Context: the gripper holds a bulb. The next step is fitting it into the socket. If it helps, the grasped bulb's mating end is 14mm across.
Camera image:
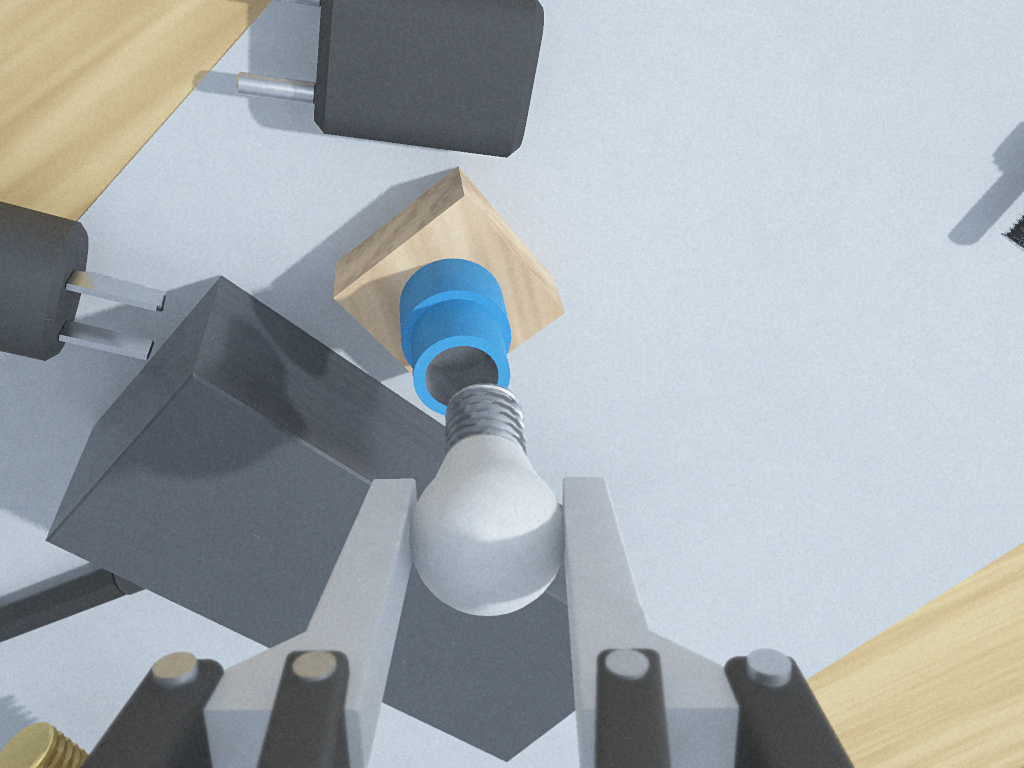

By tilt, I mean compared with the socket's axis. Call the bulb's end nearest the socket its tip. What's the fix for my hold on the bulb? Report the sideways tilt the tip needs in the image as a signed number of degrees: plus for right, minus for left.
-5°
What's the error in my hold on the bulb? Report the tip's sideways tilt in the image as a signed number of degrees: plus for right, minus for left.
5°
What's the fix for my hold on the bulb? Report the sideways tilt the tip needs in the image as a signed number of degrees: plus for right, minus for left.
-5°
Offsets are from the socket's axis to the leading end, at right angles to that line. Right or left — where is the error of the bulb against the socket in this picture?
Right
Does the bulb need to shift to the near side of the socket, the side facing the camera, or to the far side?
far
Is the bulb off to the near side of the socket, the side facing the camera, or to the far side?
near
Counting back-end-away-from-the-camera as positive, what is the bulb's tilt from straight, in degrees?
5 degrees
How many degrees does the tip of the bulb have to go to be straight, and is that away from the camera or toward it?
5°, away from the camera
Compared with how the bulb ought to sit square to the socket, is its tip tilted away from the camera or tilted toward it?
Toward it
